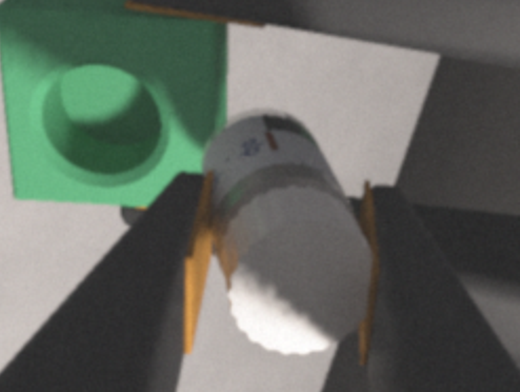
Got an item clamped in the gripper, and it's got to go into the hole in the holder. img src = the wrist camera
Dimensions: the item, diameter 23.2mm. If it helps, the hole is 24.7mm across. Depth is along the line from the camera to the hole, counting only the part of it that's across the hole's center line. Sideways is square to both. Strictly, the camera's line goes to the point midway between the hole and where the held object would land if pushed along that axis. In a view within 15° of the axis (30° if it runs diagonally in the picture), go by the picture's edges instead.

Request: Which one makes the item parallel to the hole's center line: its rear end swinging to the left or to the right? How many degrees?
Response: left, 9 degrees

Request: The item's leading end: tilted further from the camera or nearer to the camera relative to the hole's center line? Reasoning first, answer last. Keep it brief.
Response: Leading end at [259, 161]
30 mm back along its center line: [284, 230]
If it were straight, that would be at [248, 242]
The difference has a component of 20.8 px nearer to the camera
At about 5.28 px/mm, that's 20.8 / 5.28 = 3.9 mm
Its rear end leans asin(3.9 / 30) = 7° that way, so its leading end points further from the camera
Answer: further
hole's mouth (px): [99, 125]
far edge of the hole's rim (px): [85, 175]
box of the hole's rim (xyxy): [38, 69, 159, 178]
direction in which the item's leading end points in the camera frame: [-0.21, -0.38, 0.90]
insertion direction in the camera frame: [-0.01, -0.45, 0.89]
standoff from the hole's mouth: 10.9 mm
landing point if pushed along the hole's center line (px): [262, 138]
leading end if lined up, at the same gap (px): [87, 148]
